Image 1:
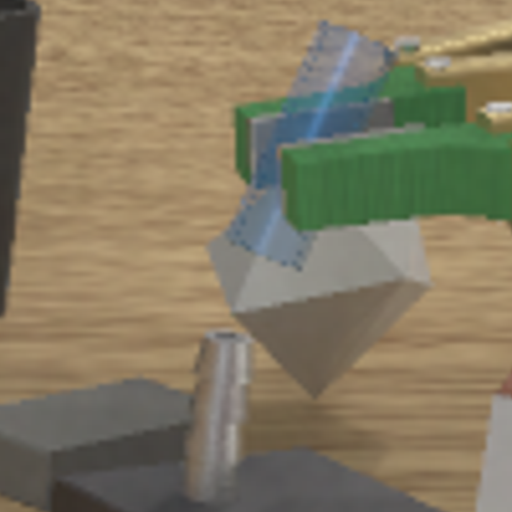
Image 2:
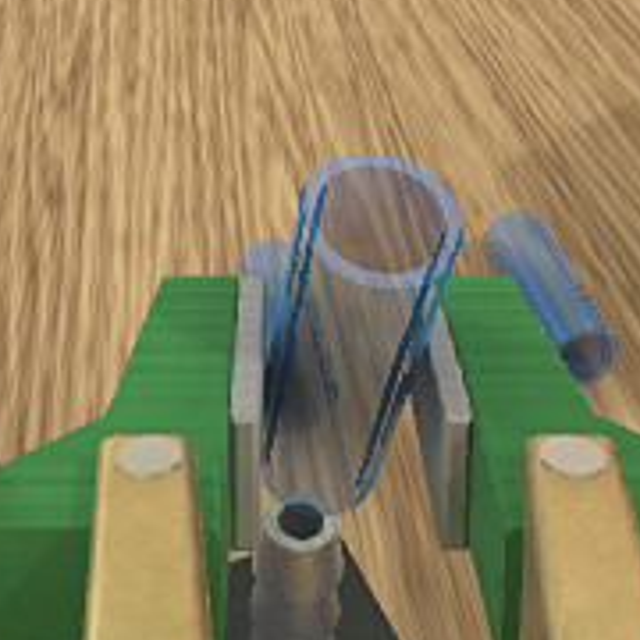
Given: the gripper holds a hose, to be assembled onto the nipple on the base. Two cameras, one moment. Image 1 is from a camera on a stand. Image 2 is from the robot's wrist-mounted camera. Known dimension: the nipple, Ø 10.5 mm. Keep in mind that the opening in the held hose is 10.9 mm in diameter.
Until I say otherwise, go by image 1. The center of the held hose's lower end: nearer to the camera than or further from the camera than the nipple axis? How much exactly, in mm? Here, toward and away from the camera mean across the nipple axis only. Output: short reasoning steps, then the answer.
Image 1: bottom at [262, 254], nipple at [228, 337]
Image 2: bottom at [316, 452], nipple at [300, 520]
Let g be the gap along the axis, d the offset away from image 1's camera, and s the offset to the right in image 1
s ≈ 3.8 mm
In image 1 it looks 14.4 mm out along the axis: 0.97 g + 0.26 d = 14.4
In image 2 it looks 1.2 mm across the axis (right is positive): 0.96 d - 0.26 s = 1.2
Solving: g = 14.2 mm, d = 2.3 mm
Answer: Further, 2.3 mm
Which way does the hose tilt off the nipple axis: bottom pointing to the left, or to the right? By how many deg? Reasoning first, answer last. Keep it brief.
Bottom at [262, 254]
30 mm back along its center line: [335, 90]
If it were straight, that would be at [286, 80]
The difference has a component of 50.5 px to the right
At about 6.09 px/mm, that's 50.5 / 6.09 = 8.3 mm
Its top leans asin(8.3 / 30) = 16° that way, so its bottom points to the left
Answer: Left, 16°
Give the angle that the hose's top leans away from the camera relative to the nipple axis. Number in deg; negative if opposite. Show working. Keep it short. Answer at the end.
If it were straight, the hose would be seen about 77° from end-on
It's seen about 87° from end-on
Its top leans 87 - 77 = 10° further from the camera, so its bottom points nearer to the camera
Answer: 10
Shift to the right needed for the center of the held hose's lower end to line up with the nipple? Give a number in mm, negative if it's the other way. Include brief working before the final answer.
Bottom at [262, 254], nipple at [228, 337]
Gap along the axis ≈ 14.4 mm
Pushed straight on, it lands at [251, 336]
Its miss has a component of 22.6 px to the right
Scale that way ≈ 5.99 px/mm
Offset = 22.6 / 5.99 = 3.8 mm
Answer: -3.8
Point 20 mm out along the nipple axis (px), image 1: [244, 222]
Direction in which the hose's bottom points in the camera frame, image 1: [-0.39, 0.91, 0.11]
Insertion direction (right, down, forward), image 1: [-0.10, 0.96, 0.25]
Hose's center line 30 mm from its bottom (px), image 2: [361, 287]
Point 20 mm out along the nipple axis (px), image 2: [310, 380]
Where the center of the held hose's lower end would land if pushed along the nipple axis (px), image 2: [309, 552]
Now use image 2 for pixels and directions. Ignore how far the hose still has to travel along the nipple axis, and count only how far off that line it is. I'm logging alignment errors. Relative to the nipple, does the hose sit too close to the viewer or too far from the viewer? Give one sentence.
It sits too close to the viewer.
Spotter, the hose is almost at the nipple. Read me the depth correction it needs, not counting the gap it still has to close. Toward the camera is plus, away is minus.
-4.2 mm
